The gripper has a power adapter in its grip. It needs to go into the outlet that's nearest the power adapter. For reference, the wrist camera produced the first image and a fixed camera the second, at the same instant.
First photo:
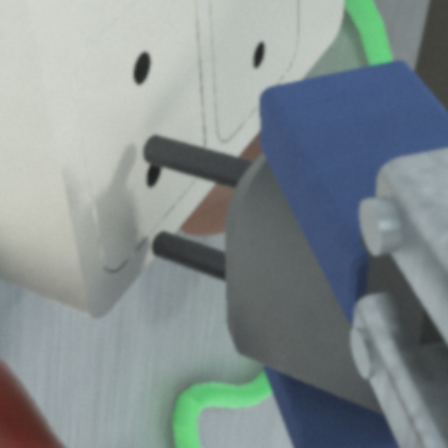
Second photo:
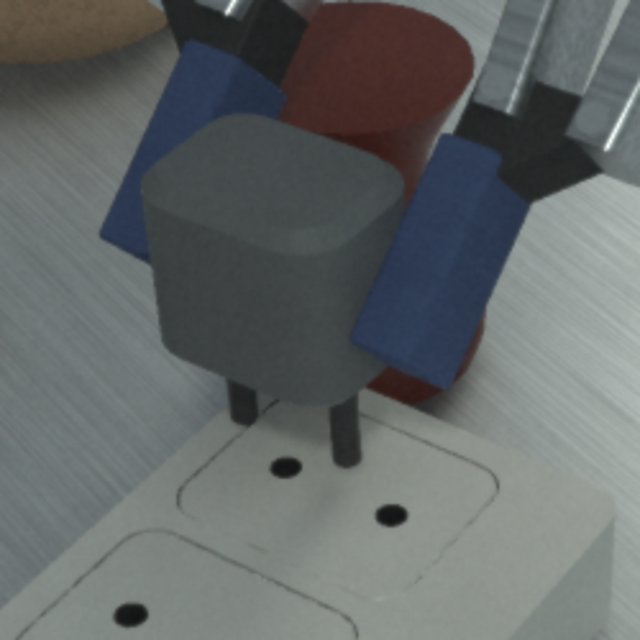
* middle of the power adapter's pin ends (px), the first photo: (152, 197)
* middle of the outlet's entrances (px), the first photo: (148, 123)
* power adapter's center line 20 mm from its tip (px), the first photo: (279, 238)
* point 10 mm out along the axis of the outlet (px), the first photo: (210, 137)
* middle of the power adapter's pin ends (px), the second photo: (295, 439)
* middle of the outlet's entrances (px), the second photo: (338, 491)
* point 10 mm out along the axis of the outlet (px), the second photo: (334, 440)
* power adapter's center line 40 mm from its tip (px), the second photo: (275, 216)
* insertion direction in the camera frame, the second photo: [0.00, 0.75, 0.66]
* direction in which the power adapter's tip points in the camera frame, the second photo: [0.02, 0.77, 0.64]
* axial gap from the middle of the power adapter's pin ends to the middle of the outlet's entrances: 2.1 mm
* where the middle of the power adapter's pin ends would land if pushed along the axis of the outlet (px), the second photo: (296, 449)
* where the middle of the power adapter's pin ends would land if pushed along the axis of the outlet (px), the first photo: (140, 193)

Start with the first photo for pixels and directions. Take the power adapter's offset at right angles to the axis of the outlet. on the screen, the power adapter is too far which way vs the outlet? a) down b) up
a

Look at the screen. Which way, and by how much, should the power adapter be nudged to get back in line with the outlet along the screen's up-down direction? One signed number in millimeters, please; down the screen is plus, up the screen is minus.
-10.6 mm

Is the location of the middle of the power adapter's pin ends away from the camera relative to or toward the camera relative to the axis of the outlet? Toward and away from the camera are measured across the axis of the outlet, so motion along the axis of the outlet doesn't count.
away

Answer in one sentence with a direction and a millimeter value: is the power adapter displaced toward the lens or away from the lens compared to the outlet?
It is displaced 4.1 mm away from the lens.

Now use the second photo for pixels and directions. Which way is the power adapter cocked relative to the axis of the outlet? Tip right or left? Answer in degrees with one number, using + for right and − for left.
1

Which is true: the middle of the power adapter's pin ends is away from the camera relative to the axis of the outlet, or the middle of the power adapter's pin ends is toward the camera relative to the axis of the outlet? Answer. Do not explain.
away
